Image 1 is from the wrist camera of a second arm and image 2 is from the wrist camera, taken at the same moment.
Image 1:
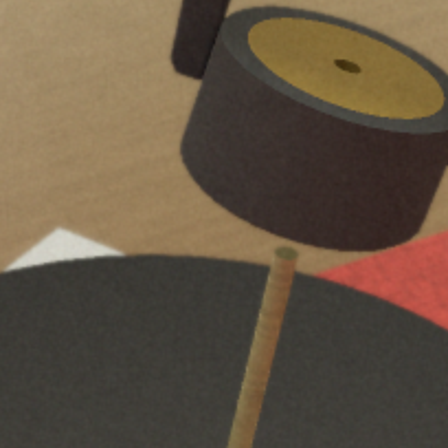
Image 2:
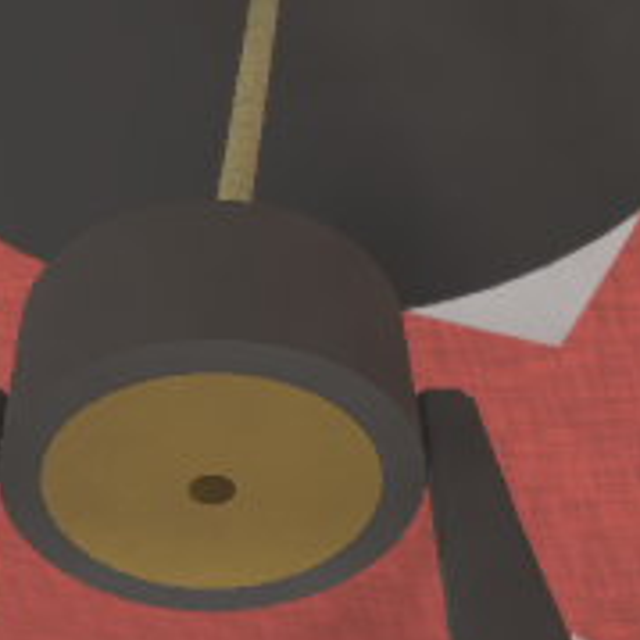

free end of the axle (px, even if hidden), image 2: (225, 258)
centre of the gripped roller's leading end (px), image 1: (303, 182)
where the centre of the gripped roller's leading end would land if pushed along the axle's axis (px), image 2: (225, 258)
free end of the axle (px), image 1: (286, 253)
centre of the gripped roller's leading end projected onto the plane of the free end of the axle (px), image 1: (286, 252)
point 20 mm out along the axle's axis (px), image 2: (204, 389)
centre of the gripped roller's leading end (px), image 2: (211, 342)
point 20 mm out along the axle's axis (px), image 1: (312, 145)
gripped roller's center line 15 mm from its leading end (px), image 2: (211, 445)
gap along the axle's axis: 13.2 mm

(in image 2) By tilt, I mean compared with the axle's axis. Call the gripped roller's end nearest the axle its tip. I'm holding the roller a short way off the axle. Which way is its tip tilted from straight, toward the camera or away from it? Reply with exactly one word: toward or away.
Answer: away

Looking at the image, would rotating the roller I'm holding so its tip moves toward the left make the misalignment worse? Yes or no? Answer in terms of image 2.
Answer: Yes
